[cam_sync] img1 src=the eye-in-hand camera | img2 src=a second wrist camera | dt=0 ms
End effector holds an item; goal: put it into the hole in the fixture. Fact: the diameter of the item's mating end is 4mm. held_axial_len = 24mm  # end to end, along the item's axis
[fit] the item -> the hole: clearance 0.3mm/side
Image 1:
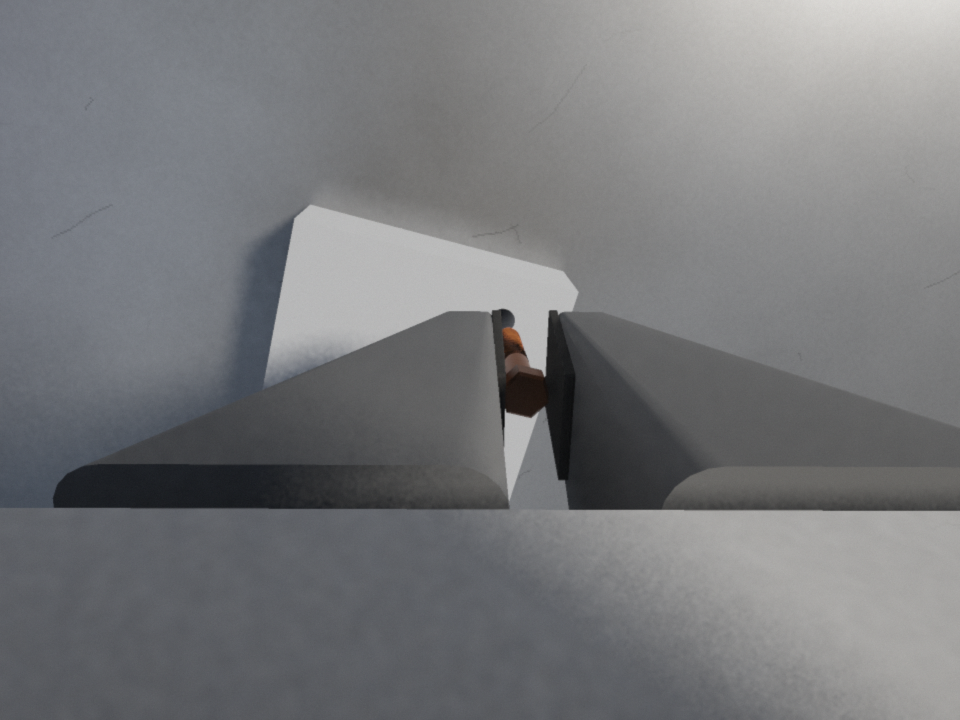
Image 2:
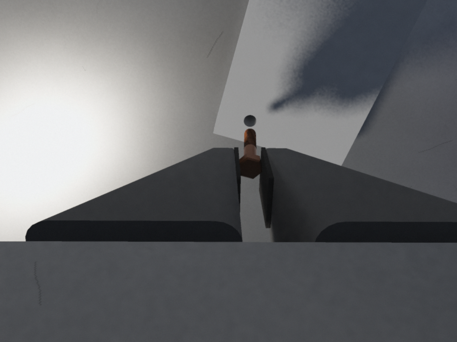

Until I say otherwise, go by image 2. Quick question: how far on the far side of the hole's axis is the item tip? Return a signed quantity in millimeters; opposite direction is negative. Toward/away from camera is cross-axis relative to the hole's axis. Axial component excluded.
0.3
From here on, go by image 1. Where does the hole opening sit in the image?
(502, 320)
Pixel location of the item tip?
(508, 338)
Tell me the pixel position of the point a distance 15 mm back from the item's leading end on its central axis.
(518, 370)
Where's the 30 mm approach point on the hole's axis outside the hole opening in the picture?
(521, 383)
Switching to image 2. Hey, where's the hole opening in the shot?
(250, 121)
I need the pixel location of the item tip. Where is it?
(250, 133)
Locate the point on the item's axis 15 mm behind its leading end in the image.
(250, 153)
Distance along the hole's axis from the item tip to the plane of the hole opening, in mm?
10.8 mm
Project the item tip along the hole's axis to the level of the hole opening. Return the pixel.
(250, 121)
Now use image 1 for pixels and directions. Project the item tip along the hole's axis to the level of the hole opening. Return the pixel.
(502, 319)
